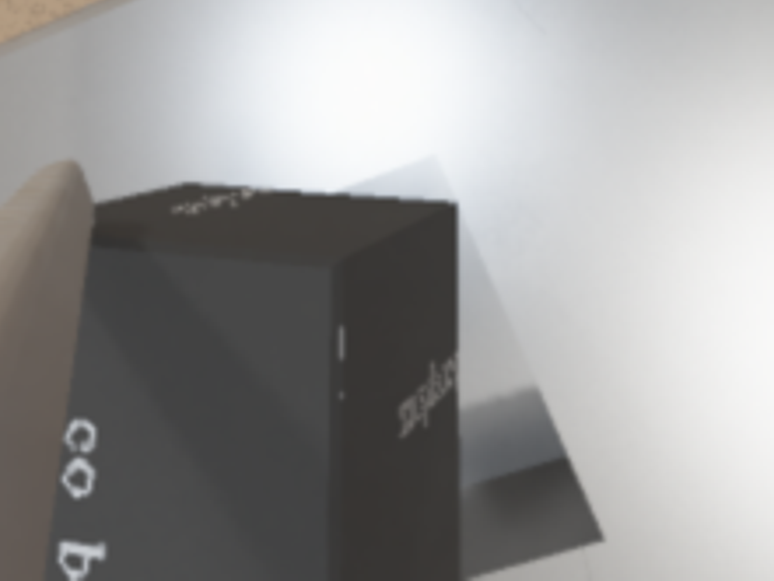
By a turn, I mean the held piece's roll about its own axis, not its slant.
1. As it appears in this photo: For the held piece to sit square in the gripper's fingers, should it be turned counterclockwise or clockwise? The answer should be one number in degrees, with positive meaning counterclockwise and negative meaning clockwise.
17
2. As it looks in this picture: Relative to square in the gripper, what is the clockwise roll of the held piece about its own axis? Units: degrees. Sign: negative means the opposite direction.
17
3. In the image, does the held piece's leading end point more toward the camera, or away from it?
Away
